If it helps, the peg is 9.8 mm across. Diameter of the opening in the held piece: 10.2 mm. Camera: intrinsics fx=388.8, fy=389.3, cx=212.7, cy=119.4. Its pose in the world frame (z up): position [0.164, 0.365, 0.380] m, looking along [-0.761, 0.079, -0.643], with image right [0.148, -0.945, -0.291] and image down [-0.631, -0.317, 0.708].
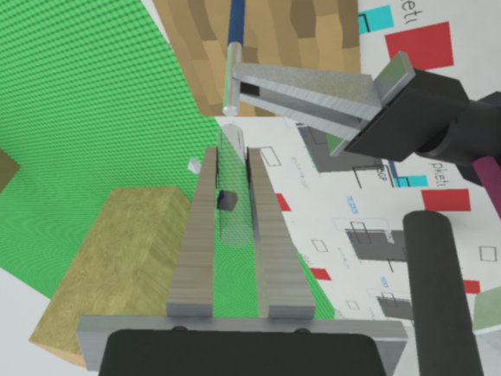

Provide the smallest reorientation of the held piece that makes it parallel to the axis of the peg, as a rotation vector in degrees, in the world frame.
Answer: [-3, -16, -4]
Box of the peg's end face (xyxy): [224, 108, 236, 116]
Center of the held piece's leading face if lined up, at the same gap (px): [228, 141]
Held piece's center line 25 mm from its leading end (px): [232, 164]
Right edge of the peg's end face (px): [236, 113]
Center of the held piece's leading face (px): [229, 134]
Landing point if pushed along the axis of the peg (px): [231, 105]
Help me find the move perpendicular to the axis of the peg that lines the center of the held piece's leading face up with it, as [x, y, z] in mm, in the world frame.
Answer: [-6.9, -0.7, -0.2]
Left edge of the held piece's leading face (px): [216, 134]
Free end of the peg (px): [230, 112]
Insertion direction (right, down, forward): [0.08, -0.76, 0.64]
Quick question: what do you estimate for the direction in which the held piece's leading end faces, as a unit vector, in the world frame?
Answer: [-0.27, 0.25, -0.93]
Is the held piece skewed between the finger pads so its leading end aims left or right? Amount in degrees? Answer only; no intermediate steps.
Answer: Left, 2 degrees
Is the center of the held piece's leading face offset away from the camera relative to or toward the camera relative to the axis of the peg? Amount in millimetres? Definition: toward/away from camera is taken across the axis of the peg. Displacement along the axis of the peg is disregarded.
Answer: Toward, 6.9 mm
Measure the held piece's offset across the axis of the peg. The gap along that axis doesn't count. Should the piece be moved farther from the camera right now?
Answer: Yes
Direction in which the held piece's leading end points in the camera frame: [-0.01, -0.57, 0.82]
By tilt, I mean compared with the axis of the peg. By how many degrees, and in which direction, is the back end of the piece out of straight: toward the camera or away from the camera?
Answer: 16°, toward the camera
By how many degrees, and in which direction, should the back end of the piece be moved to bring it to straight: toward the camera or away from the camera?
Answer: 16°, away from the camera
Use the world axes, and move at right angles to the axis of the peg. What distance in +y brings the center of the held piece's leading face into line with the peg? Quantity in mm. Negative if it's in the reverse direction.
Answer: -0.7
